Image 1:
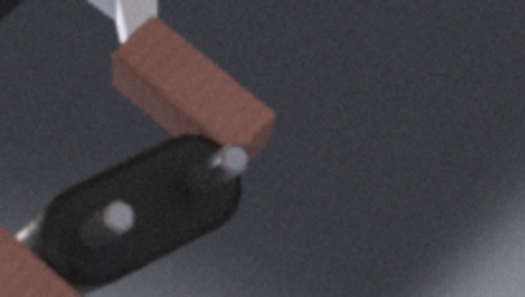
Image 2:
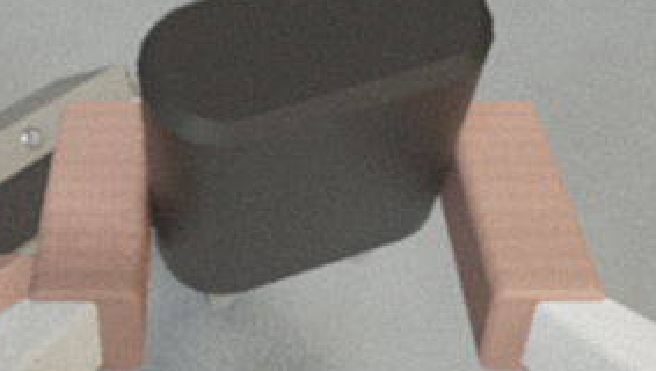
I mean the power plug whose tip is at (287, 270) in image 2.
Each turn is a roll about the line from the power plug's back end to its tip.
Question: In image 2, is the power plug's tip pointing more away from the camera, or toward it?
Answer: Away

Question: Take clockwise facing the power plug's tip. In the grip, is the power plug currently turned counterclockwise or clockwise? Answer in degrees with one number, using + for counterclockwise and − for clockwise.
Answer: -18
